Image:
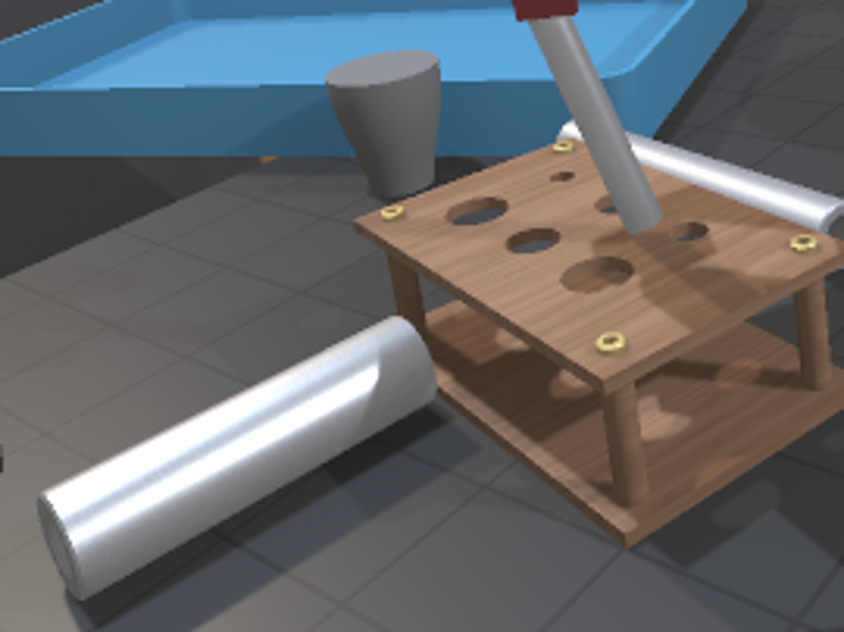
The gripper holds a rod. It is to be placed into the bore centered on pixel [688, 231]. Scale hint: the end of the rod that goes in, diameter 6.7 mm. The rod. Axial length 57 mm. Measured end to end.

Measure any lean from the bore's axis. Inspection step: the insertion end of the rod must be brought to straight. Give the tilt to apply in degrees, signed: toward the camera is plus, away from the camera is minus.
-3.6°
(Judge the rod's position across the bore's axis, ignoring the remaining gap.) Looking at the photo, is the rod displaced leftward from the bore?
Yes
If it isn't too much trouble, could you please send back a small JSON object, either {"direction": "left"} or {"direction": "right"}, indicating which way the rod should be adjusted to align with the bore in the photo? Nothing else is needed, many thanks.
{"direction": "right"}
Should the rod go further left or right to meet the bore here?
right
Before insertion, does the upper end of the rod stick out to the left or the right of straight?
left
